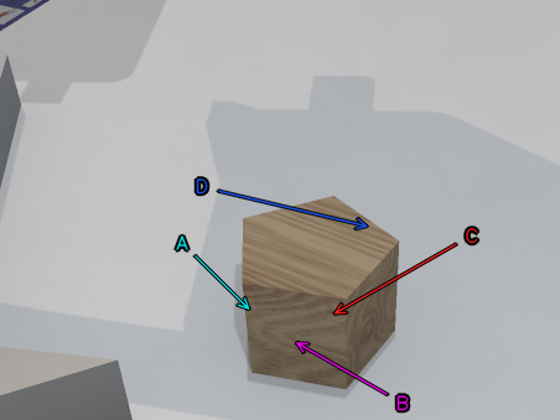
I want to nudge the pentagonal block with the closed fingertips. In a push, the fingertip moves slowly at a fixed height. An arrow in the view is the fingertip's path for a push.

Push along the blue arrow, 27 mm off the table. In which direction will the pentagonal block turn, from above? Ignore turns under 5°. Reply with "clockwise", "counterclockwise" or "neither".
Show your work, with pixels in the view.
The push goes from [218, 191] to [366, 226].
In the view, it goes mostly right.
The center of mass is at [314, 292]. Projected to the push's height, it's at [313, 262].
The push's line passes above the center of mass.
Pushing right, above the center of mass, turns it clockwise.
Answer: clockwise
